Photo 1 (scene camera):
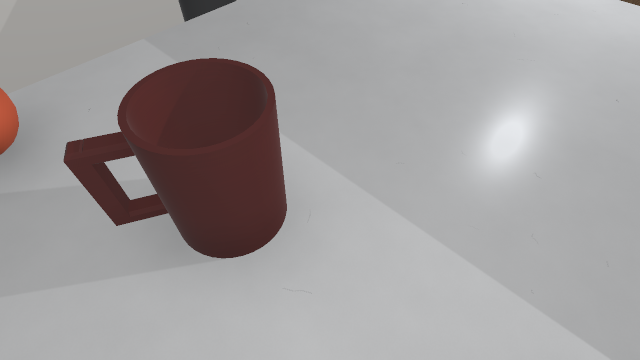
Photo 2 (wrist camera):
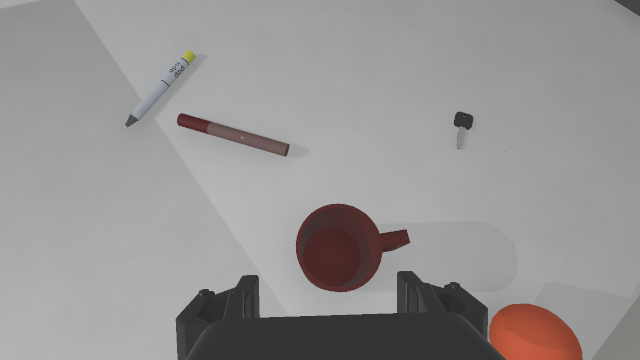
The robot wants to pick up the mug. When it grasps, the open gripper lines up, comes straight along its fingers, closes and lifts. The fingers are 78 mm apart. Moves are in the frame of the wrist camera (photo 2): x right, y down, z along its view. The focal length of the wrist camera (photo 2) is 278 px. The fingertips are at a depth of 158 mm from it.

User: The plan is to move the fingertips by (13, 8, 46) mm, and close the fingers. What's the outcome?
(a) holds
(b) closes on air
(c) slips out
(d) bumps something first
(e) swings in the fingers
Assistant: b
